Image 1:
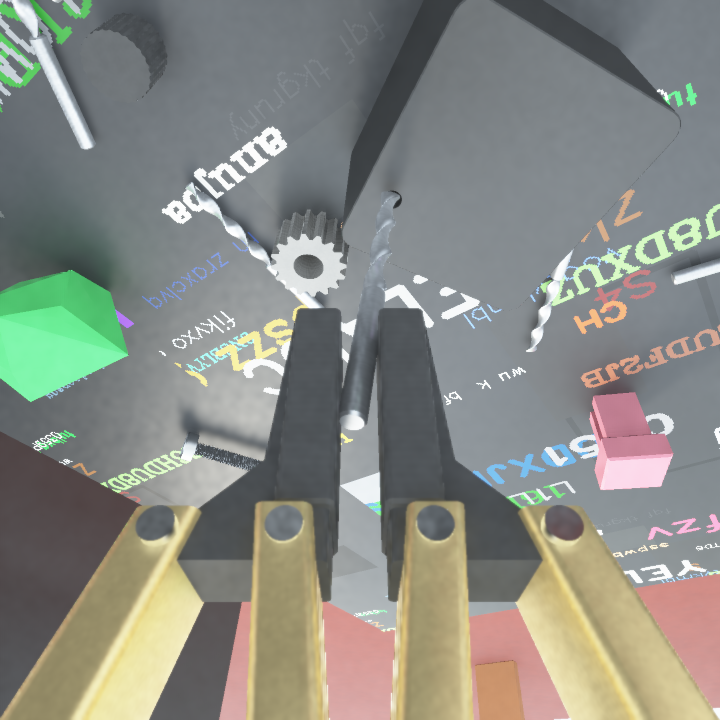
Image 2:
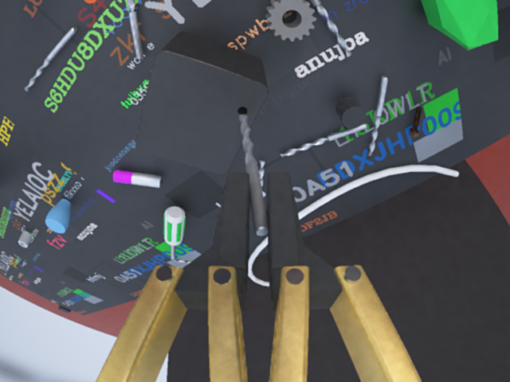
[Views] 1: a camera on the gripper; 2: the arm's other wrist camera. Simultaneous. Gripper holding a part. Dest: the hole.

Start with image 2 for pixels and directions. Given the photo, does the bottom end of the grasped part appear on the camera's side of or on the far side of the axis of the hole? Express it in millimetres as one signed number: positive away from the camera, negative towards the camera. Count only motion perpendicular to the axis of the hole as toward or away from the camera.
2.2
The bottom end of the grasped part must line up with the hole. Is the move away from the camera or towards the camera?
towards
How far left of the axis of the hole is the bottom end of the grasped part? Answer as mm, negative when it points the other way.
-0.5
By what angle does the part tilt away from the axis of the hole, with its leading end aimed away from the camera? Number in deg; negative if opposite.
-1
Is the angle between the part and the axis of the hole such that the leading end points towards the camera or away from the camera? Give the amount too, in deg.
towards, 1 deg
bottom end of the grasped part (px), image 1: [390, 195]
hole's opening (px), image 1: [391, 199]
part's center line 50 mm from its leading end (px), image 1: [367, 327]
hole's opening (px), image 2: [242, 111]
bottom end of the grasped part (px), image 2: [243, 116]
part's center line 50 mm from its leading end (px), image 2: [254, 183]
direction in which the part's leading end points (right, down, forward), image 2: [-0.12, -0.74, 0.66]
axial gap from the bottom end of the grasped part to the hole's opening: 1.9 mm
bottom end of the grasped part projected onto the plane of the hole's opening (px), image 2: [243, 114]
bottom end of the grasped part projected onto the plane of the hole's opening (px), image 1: [390, 191]
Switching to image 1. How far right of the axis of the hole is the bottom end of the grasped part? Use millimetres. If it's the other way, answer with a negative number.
-0.4
